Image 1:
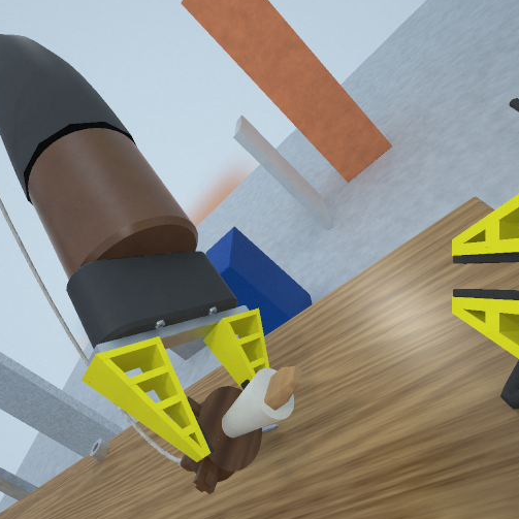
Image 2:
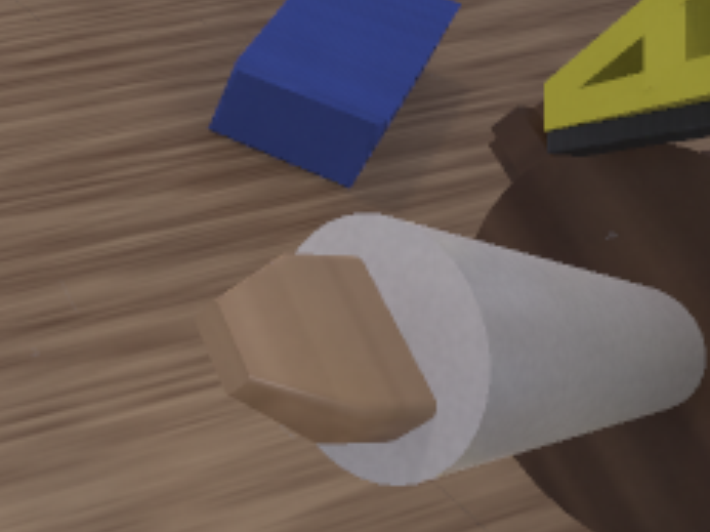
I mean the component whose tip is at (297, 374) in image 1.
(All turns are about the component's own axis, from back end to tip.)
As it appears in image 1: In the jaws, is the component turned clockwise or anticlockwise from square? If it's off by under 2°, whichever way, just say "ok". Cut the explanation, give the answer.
Anticlockwise

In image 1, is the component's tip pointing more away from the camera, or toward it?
Toward
